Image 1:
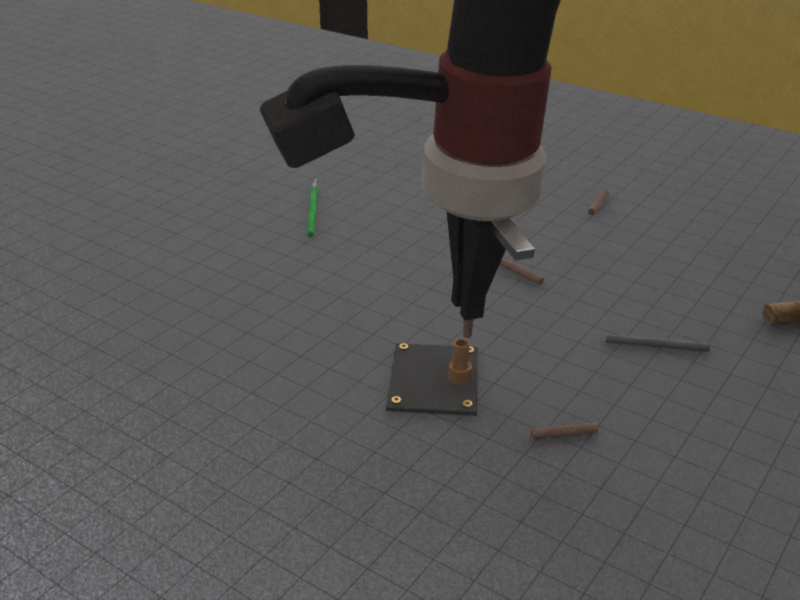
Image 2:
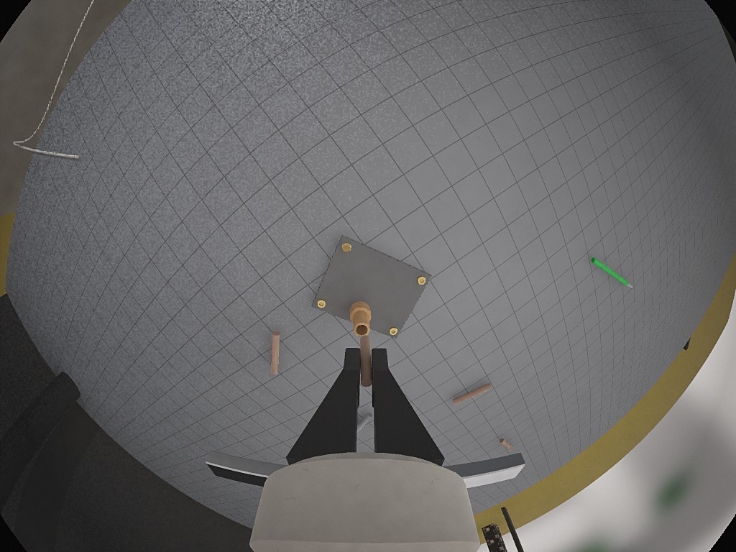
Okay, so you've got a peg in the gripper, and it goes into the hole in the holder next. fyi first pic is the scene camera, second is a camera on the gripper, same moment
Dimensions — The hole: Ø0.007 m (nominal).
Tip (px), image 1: [467, 334]
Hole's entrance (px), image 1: [461, 343]
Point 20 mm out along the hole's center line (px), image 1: [462, 314]
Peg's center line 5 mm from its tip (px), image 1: [467, 328]
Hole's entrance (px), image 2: [361, 330]
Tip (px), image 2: [364, 339]
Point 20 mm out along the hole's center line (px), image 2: [363, 349]
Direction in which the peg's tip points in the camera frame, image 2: [-0.03, -0.36, 0.93]
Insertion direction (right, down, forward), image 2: [-0.06, -0.34, 0.94]
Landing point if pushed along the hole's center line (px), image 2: [364, 336]
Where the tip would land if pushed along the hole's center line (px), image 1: [466, 340]
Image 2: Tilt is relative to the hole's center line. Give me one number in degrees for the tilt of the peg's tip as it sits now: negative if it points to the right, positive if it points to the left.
-2.2°
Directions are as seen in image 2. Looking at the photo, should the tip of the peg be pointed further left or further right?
It should be pointed further left.
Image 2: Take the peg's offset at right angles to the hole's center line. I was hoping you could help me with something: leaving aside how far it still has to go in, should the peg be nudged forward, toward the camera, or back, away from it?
forward
